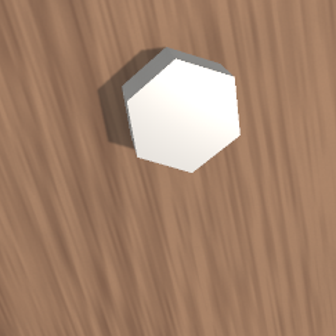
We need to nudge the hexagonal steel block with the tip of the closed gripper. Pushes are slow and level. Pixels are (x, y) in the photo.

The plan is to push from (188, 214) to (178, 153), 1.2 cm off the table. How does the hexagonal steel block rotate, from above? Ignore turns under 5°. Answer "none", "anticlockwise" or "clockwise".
none
